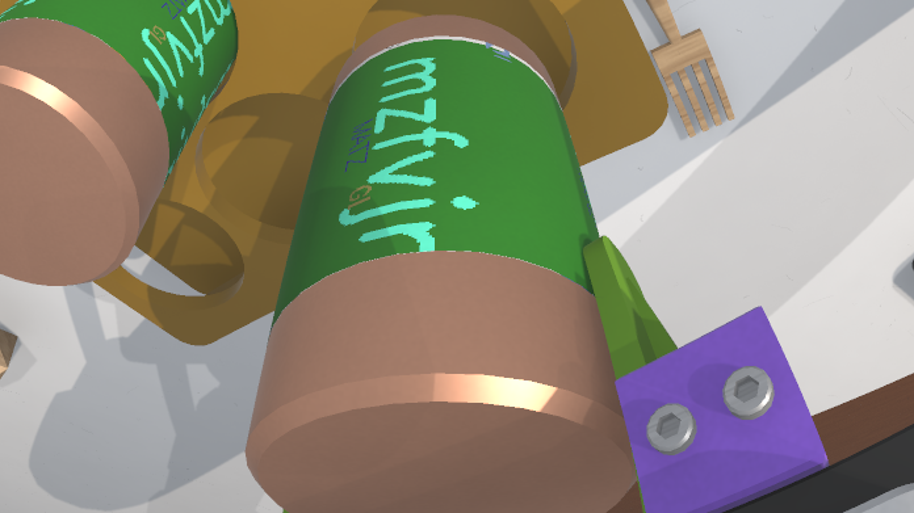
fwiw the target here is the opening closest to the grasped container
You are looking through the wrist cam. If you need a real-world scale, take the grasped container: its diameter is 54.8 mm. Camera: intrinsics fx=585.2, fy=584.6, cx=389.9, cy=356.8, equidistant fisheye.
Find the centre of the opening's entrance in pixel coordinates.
(464, 71)
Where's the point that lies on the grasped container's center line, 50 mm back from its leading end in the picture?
(446, 258)
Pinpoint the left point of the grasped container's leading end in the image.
(341, 121)
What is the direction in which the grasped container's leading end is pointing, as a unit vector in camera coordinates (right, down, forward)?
[0.06, -0.82, 0.58]
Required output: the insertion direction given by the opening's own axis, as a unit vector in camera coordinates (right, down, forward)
[0.06, -0.82, 0.58]
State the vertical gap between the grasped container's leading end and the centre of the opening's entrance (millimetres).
13 mm
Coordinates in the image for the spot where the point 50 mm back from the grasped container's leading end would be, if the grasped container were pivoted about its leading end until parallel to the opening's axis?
(446, 258)
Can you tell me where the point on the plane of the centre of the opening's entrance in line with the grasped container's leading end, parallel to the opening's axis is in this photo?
(443, 89)
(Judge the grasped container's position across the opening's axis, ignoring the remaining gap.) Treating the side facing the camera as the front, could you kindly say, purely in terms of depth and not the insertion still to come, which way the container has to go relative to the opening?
Toward the front
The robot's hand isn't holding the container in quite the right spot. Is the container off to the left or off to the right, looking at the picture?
It's off to the left.
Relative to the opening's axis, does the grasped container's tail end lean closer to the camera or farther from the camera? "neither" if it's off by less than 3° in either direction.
neither
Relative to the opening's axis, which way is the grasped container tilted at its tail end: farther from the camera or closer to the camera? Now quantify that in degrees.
0.0°
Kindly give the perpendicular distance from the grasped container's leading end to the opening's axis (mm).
8 mm
